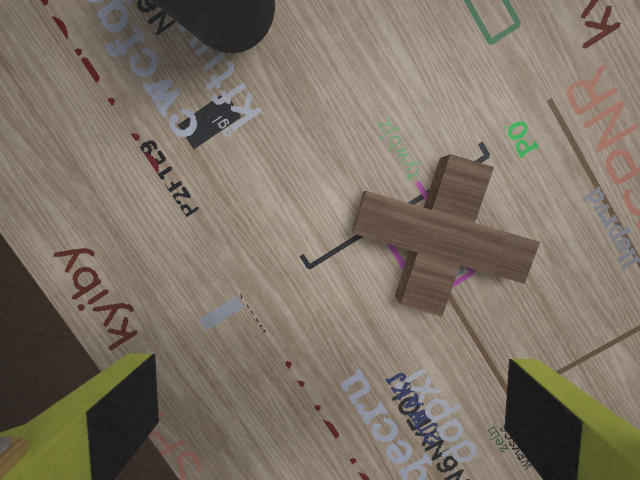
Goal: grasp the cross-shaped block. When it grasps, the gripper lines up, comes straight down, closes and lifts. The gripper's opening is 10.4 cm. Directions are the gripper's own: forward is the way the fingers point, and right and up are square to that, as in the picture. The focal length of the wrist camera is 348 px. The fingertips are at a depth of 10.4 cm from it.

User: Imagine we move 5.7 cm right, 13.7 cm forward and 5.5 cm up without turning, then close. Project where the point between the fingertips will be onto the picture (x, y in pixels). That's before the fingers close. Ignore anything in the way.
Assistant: (415, 201)

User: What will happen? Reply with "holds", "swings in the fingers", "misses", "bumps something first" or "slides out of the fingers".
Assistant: holds

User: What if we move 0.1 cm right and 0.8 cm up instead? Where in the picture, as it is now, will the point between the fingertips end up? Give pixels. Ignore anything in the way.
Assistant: (333, 365)

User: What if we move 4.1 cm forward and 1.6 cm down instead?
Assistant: (329, 374)

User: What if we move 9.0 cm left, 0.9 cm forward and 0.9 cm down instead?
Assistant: (57, 397)

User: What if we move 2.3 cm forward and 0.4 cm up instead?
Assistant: (329, 346)

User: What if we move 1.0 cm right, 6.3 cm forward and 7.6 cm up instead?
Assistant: (351, 156)

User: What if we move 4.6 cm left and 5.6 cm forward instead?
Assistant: (230, 323)

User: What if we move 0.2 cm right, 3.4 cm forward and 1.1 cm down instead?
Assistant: (334, 371)
